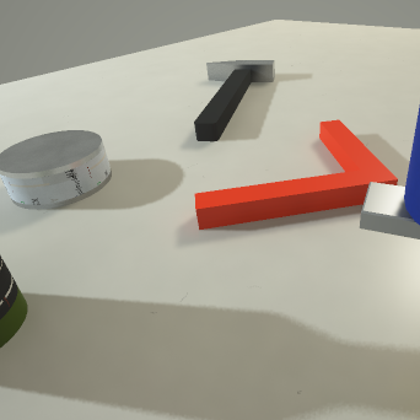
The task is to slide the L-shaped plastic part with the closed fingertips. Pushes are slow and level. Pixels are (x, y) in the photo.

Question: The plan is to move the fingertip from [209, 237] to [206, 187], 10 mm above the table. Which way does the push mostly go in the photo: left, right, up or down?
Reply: up

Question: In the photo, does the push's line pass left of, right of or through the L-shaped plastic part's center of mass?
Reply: Left of it

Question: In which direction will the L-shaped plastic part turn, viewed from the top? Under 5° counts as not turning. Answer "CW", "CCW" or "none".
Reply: CW
